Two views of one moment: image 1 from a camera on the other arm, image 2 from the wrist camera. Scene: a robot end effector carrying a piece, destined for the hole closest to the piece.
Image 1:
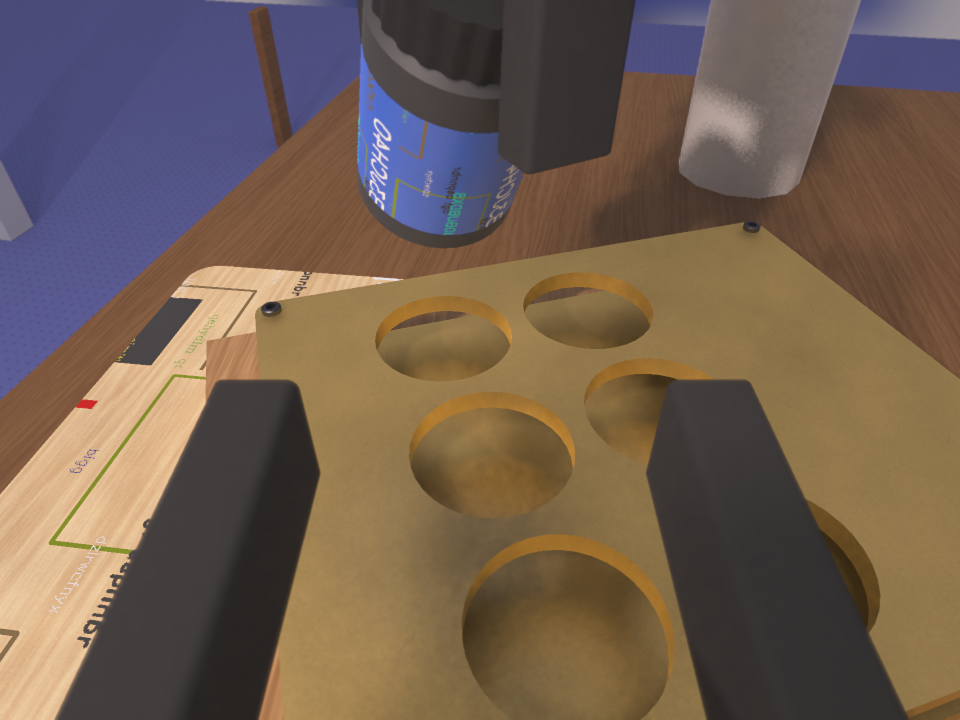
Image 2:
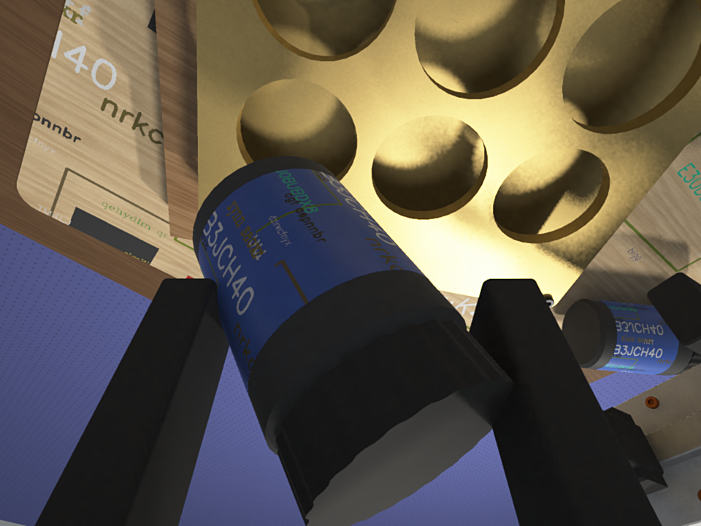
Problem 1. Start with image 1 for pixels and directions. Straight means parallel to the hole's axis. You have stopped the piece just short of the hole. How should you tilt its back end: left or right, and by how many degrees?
Left, 9°
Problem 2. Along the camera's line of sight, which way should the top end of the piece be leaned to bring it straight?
Away from the camera
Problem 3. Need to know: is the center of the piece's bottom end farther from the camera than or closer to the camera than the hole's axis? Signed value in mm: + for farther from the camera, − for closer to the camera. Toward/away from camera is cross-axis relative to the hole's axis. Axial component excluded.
0
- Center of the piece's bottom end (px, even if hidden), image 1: x=436, y=184
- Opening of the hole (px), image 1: x=443, y=335
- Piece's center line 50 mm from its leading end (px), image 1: x=469, y=30
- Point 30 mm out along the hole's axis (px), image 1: x=439, y=254
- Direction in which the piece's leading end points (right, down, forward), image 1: [-0.20, 0.37, 0.91]
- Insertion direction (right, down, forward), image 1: [0.00, 0.76, 0.65]
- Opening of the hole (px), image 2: x=297, y=142
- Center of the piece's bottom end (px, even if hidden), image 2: x=272, y=225
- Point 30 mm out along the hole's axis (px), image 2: x=285, y=184
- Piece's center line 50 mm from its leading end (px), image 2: x=364, y=373
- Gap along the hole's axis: 51 mm
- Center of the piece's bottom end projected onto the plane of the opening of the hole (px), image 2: x=296, y=142
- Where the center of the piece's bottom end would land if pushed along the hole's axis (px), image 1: x=443, y=334
